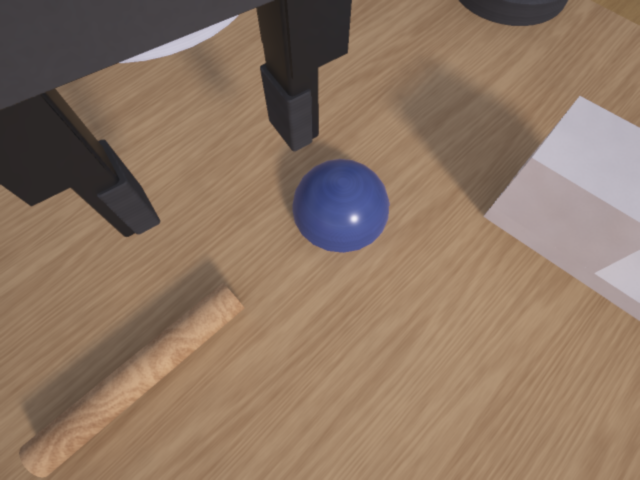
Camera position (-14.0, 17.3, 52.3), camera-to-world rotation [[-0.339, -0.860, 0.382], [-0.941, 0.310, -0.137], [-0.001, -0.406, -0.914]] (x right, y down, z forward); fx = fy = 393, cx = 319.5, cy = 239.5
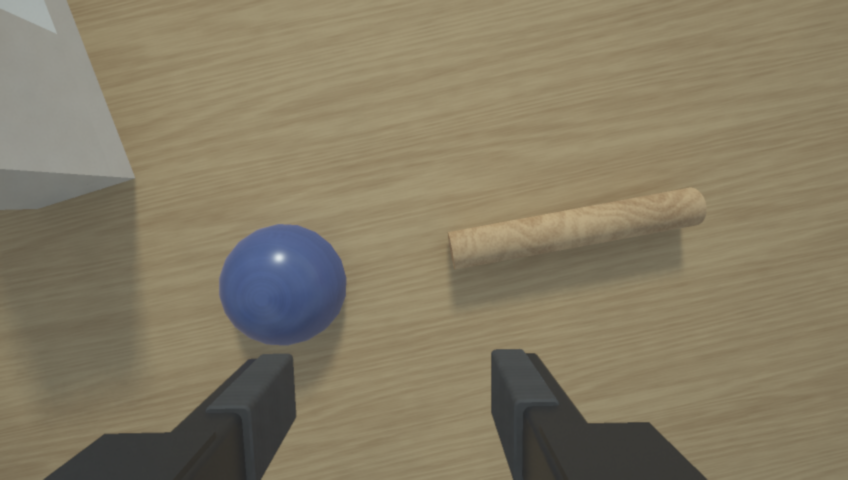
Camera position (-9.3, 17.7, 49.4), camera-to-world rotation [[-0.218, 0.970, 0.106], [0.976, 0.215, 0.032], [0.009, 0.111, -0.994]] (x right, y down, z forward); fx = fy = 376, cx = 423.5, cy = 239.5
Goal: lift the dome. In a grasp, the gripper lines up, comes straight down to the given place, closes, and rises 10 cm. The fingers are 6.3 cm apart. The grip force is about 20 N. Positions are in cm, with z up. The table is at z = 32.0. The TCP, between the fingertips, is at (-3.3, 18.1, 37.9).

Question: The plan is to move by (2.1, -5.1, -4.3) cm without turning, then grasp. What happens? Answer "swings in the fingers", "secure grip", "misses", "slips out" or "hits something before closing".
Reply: slips out
